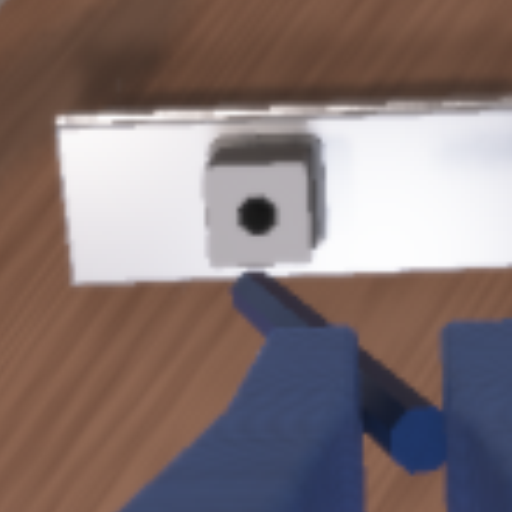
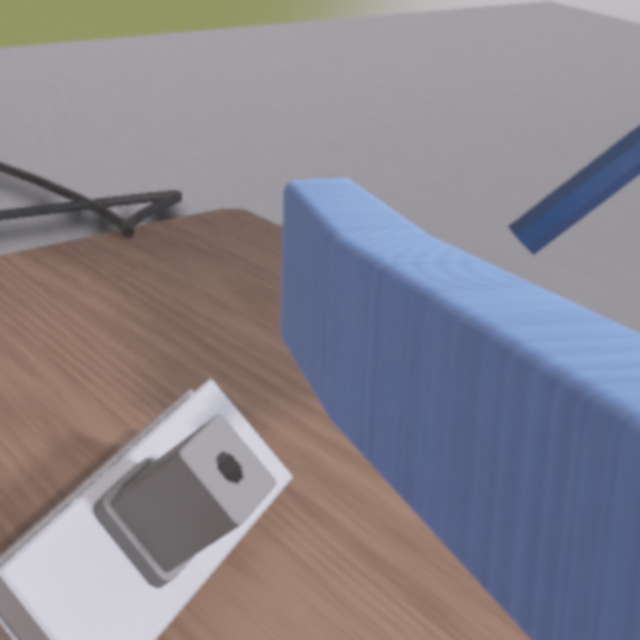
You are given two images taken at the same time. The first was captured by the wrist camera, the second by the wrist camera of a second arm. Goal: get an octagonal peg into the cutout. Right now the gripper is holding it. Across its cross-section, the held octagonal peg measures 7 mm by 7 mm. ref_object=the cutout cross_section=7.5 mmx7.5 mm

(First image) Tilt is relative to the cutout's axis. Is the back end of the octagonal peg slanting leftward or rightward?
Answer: It slants rightward.
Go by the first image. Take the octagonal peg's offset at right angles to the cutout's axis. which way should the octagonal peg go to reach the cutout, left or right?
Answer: left
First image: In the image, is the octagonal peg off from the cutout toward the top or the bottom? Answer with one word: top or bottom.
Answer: top
